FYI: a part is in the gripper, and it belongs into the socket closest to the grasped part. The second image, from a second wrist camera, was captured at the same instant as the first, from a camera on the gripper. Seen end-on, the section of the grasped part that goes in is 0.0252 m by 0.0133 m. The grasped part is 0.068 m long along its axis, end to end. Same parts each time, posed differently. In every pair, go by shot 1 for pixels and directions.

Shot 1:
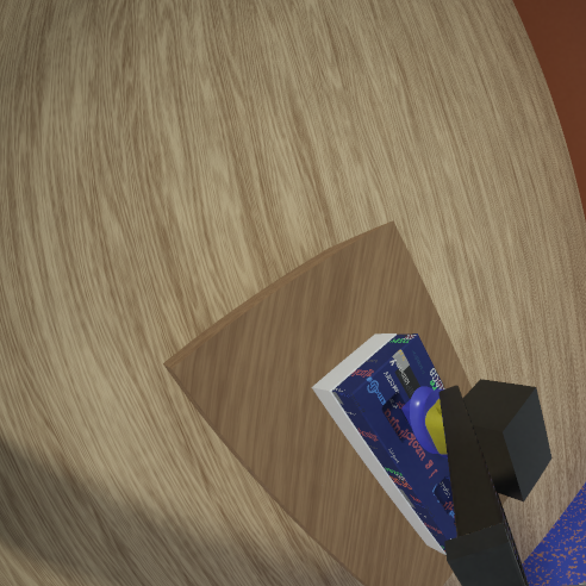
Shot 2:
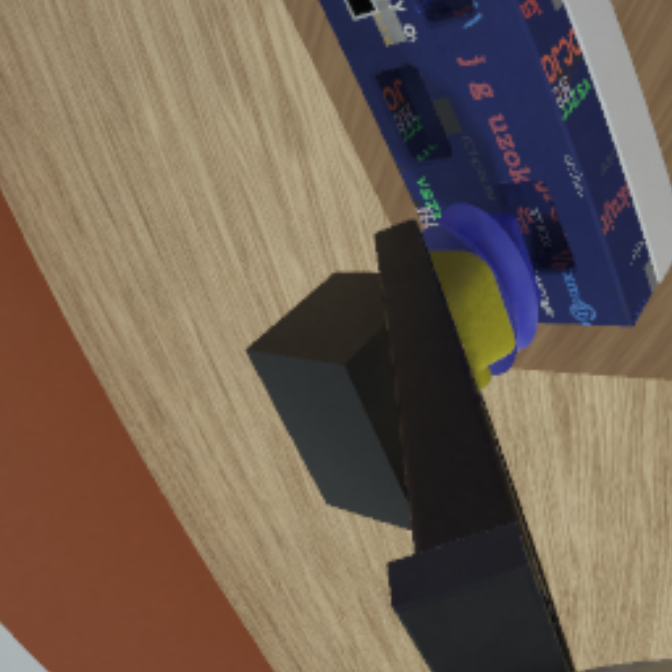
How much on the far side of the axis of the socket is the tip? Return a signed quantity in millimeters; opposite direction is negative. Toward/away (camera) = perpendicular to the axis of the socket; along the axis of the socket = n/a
0.9
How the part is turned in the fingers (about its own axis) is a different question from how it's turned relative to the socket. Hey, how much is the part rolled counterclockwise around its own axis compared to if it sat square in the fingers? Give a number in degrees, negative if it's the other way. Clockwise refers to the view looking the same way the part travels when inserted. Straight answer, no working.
3
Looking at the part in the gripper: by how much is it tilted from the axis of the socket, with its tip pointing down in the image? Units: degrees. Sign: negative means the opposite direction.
-2
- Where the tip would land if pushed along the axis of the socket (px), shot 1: (403, 414)
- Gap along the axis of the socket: 11.7 mm

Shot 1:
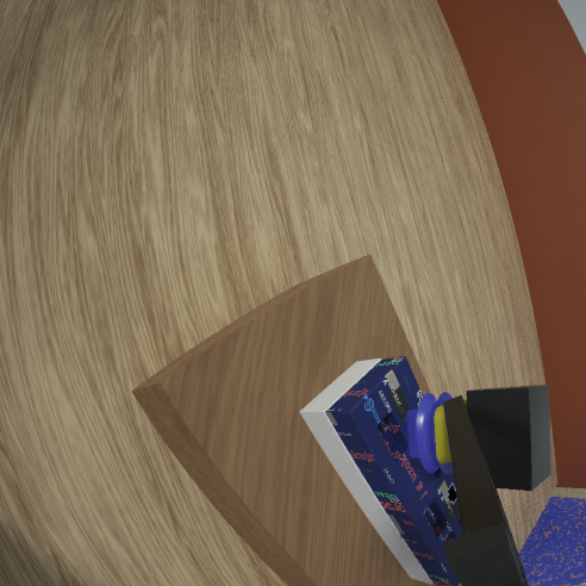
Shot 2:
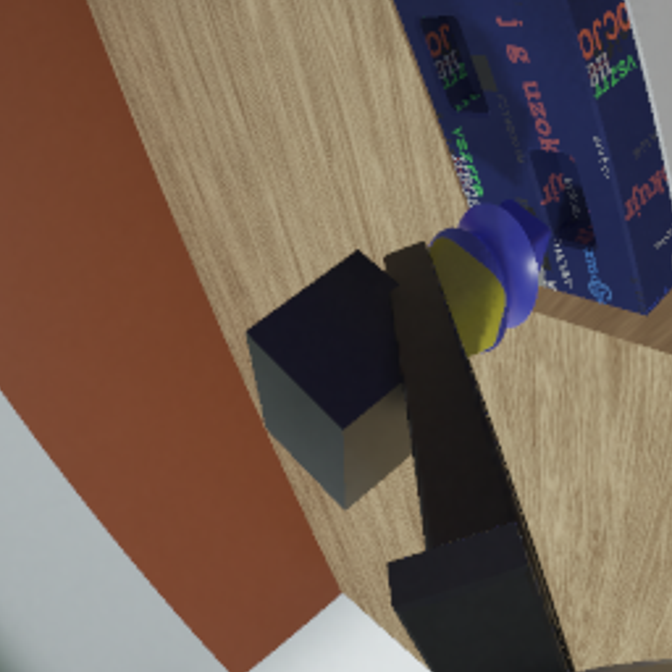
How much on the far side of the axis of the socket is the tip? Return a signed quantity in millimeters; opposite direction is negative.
-1.4
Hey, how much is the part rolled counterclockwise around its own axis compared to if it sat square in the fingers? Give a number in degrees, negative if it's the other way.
-31
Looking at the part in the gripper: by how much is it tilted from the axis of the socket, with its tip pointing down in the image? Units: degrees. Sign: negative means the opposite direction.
0
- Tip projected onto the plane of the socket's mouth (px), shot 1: (393, 432)
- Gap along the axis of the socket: 15.4 mm

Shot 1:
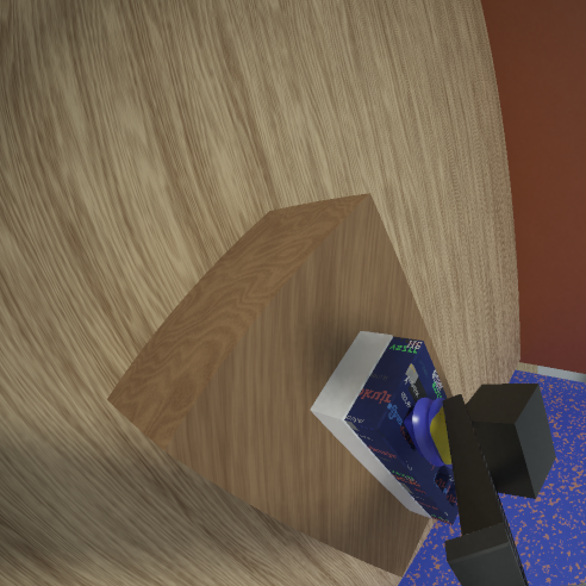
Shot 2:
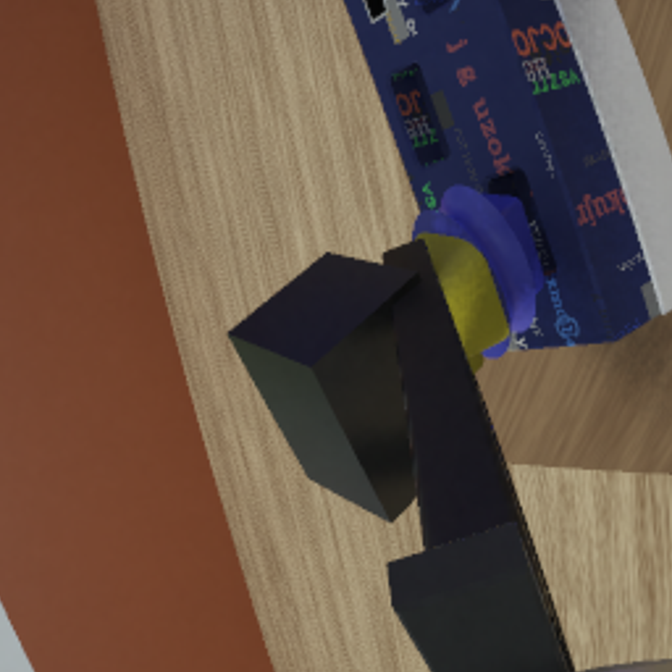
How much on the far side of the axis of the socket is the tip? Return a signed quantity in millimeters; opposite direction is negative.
-2.0
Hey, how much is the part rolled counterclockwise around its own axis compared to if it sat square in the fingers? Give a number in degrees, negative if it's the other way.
0
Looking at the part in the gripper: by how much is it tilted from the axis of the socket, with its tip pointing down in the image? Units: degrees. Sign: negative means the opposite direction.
7
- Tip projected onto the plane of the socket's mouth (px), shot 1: (411, 429)
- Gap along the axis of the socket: 4.2 mm

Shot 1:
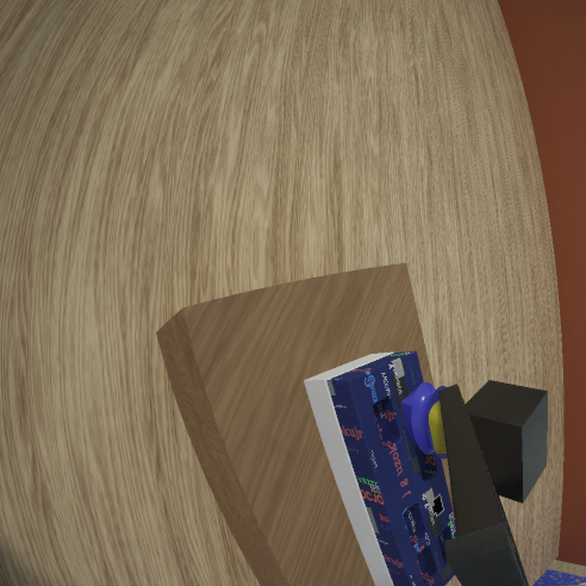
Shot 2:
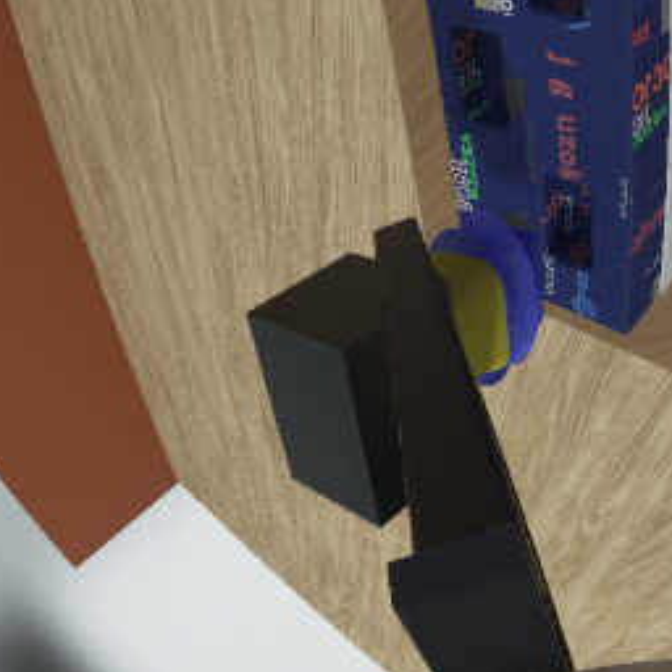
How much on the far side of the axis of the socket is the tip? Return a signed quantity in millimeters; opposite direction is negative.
0.7
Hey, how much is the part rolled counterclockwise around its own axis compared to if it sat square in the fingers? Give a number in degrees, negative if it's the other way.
-5
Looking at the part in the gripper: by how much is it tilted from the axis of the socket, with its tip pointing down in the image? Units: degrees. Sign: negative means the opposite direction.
-9
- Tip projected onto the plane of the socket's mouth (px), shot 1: (390, 413)
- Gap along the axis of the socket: 17.2 mm
